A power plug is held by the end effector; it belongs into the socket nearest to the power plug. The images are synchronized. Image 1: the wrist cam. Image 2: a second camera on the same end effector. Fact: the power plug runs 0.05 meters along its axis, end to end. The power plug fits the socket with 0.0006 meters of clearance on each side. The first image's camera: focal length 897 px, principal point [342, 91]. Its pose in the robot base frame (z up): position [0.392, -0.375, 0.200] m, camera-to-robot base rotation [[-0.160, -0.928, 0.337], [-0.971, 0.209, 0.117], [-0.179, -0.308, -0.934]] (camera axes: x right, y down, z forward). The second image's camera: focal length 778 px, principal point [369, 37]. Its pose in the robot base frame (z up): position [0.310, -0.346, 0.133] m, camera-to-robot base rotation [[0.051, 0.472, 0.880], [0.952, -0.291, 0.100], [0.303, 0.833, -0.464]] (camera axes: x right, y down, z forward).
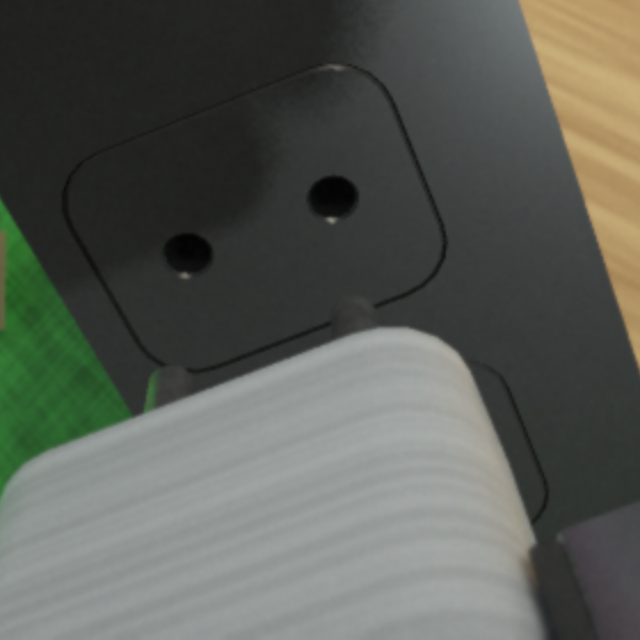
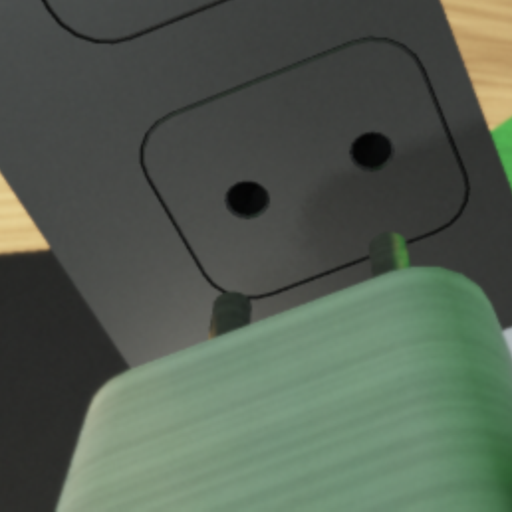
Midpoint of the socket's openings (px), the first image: [260, 227]
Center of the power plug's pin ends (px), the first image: [261, 346]
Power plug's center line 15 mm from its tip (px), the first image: [261, 459]
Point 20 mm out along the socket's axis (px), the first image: [259, 326]
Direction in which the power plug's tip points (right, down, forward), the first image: [-0.09, -0.35, 0.93]
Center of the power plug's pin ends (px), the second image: [309, 275]
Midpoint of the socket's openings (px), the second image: [309, 176]
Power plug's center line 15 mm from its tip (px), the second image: [311, 374]
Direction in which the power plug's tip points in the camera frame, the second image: [-0.08, -0.35, 0.93]
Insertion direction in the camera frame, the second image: [-0.08, -0.35, 0.93]
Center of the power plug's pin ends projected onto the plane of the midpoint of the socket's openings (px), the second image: [307, 173]
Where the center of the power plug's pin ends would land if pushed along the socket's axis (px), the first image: [261, 231]

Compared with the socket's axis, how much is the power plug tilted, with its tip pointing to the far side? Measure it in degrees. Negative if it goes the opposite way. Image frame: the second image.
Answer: 0

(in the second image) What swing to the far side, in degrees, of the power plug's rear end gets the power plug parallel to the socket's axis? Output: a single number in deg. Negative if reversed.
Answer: 0

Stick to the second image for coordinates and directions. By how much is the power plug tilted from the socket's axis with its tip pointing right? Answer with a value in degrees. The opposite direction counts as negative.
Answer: 0

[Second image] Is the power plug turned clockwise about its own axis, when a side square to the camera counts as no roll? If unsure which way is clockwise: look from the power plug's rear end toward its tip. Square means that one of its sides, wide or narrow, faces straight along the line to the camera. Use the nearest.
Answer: No

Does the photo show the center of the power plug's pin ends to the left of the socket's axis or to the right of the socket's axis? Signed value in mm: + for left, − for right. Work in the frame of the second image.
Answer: 0.2

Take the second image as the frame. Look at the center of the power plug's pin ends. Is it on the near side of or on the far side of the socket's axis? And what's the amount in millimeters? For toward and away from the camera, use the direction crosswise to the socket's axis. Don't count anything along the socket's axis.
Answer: 0.5 mm to the near side
